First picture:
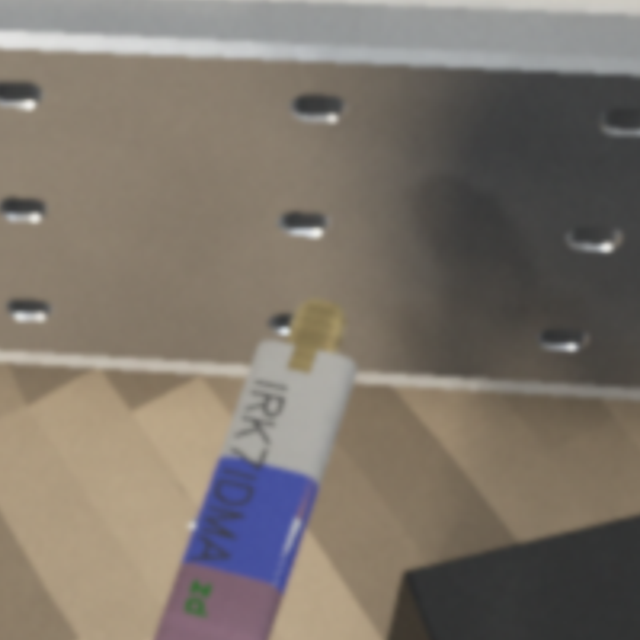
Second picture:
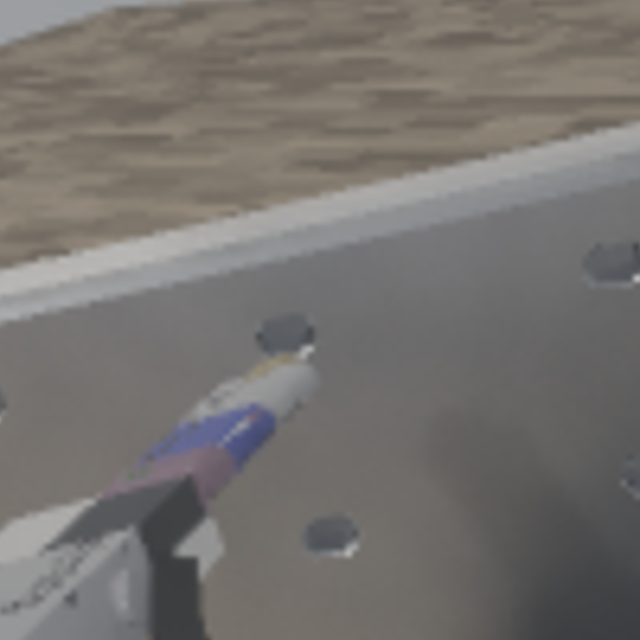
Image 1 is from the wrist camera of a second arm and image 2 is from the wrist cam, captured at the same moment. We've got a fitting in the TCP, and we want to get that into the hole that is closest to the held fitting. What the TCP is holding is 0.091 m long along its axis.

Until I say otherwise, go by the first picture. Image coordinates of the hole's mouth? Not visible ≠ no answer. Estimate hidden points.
(318, 107)
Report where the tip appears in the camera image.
(324, 308)
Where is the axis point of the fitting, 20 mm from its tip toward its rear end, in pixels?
(269, 468)
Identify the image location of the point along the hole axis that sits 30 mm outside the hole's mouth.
(321, 337)
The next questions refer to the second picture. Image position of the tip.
(285, 372)
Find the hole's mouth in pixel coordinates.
(285, 337)
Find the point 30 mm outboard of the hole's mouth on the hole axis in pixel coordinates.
(294, 417)
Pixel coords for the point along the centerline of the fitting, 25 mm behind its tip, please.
(206, 448)
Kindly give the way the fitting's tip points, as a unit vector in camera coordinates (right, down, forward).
[0.45, -0.29, 0.85]
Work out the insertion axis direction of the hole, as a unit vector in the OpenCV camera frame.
[0.17, -0.30, 0.94]
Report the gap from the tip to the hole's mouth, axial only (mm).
29.2 mm
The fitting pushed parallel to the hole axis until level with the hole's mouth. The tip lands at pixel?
(276, 298)
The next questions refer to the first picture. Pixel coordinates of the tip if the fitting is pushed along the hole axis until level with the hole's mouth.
(321, 84)
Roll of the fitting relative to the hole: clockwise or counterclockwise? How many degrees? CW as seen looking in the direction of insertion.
Counterclockwise, 8 degrees
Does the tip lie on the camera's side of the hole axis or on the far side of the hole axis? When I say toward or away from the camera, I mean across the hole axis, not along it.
Camera's side
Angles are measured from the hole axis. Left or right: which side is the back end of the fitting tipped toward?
Left
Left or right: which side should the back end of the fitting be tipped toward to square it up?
Right
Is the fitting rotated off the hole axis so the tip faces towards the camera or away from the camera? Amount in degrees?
Away, 5 degrees
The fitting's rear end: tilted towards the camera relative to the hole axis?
Yes
